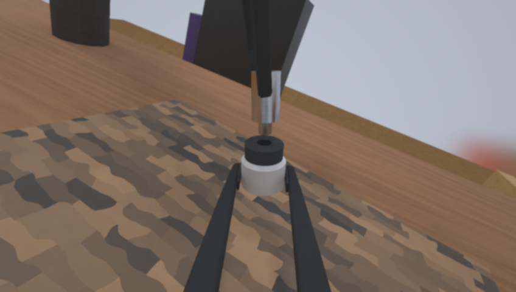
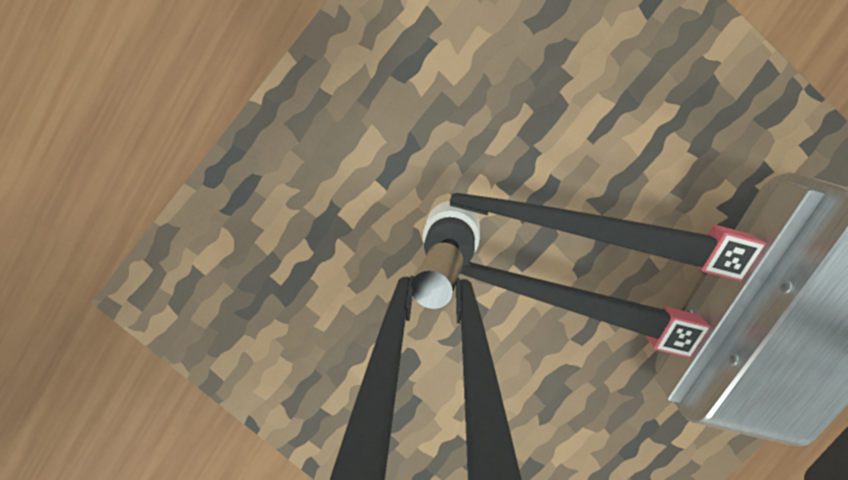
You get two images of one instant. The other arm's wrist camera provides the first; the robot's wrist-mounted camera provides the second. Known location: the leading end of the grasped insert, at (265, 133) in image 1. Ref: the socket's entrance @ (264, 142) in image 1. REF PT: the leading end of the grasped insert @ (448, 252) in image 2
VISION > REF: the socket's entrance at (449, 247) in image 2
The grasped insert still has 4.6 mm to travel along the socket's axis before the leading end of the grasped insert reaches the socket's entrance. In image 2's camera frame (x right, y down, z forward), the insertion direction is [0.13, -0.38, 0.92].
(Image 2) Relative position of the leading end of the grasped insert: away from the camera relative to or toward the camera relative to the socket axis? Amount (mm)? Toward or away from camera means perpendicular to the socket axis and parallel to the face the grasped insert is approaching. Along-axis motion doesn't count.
0 mm
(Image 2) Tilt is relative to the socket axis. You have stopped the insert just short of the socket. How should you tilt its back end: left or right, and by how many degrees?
Right, 6.4°
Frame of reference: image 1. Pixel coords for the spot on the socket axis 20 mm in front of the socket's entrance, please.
(266, 99)
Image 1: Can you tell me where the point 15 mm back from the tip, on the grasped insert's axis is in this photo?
(265, 99)
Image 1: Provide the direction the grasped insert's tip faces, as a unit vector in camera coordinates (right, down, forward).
[0.00, 0.94, 0.33]
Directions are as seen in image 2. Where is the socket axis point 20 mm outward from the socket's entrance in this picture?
(444, 273)
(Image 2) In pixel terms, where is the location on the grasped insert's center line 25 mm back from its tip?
(432, 286)
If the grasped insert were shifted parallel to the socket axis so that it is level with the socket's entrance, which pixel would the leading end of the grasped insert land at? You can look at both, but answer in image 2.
(449, 247)
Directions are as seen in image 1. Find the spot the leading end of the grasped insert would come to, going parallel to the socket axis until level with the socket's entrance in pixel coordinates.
(264, 142)
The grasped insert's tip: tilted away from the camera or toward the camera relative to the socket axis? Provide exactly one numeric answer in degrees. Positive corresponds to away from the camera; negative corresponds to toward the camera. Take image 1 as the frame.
-6.2
